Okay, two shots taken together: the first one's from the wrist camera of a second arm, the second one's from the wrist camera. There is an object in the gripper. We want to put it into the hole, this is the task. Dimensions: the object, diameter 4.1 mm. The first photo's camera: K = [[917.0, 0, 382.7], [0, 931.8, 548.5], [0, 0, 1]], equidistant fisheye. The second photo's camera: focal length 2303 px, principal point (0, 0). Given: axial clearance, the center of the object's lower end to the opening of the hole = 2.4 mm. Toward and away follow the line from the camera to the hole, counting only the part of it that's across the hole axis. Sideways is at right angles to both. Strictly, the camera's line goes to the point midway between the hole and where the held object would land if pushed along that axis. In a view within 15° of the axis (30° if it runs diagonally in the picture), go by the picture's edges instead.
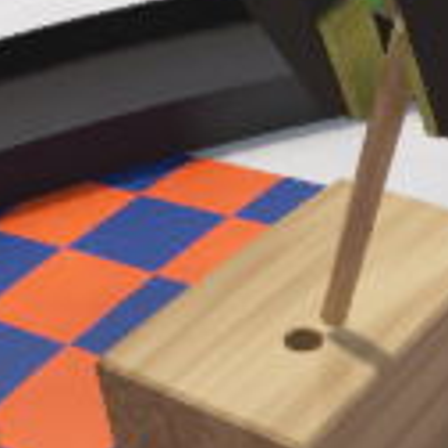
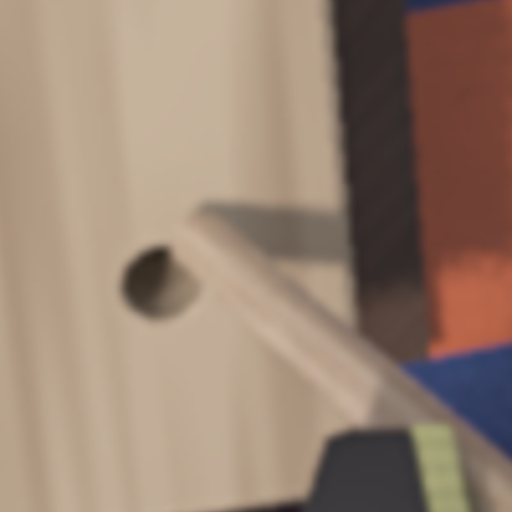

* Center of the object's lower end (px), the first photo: (333, 316)
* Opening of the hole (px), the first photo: (303, 339)
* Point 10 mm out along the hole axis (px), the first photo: (300, 281)
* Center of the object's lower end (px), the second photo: (198, 239)
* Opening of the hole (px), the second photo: (163, 284)
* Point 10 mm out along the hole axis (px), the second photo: (187, 349)
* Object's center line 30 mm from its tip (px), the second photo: (427, 439)
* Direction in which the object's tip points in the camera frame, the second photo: [-0.35, -0.28, 0.89]
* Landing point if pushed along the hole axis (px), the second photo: (192, 225)
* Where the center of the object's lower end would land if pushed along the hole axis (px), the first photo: (333, 330)
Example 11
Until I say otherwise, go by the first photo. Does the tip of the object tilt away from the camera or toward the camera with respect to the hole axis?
Away
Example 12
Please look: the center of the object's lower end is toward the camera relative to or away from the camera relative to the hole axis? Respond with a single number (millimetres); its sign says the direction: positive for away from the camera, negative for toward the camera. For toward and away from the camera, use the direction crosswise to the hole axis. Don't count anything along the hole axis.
+1.9
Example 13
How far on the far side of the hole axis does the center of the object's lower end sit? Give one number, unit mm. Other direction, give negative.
+1.9
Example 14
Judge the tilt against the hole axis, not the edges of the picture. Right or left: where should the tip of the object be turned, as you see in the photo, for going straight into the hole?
right
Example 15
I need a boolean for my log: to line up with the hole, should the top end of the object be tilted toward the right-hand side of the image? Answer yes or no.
no
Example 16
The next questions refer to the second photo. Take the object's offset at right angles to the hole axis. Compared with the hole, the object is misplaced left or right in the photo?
Right
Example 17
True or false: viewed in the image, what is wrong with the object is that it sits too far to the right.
True
